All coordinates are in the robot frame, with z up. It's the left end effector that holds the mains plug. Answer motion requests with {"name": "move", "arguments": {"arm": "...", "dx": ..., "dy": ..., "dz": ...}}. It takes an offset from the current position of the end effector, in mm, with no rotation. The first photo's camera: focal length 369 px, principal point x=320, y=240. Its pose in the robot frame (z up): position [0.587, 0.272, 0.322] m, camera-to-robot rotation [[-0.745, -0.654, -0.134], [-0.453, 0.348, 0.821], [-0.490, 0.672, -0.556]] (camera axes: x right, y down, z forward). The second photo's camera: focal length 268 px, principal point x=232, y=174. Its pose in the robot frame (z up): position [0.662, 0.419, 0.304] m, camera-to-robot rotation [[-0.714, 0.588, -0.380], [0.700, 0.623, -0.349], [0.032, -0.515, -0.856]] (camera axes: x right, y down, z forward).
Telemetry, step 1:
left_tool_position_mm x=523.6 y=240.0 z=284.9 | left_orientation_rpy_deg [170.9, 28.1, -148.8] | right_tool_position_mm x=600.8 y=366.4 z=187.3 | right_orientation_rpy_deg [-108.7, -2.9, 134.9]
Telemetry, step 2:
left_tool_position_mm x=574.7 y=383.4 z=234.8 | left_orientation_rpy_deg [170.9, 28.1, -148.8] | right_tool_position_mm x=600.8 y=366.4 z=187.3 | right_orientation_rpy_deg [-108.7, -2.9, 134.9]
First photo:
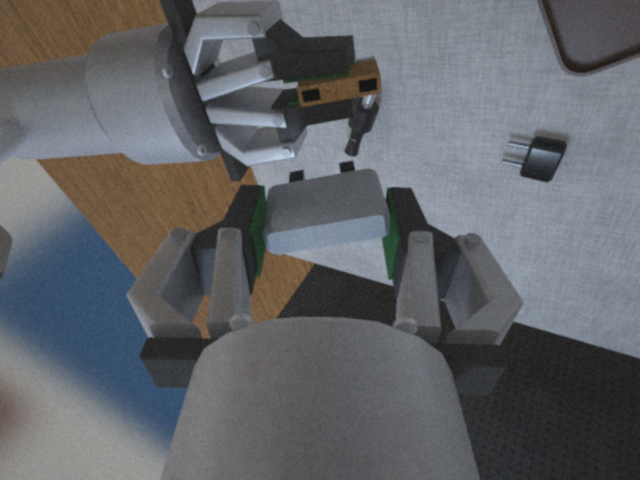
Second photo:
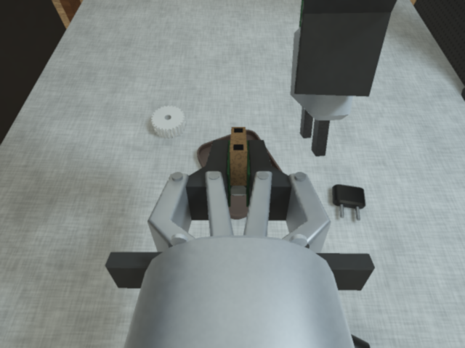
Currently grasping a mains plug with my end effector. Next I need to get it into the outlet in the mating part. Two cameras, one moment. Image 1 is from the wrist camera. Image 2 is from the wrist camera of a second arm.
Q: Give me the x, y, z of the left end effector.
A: x=574.7 y=383.4 z=234.8

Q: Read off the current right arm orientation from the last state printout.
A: [-108.7, -2.9, 134.9]

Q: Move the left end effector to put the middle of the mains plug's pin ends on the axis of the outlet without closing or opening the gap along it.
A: {"name": "move", "arguments": {"arm": "left", "dx": 14.6, "dy": -30.0, "dz": -7.7}}
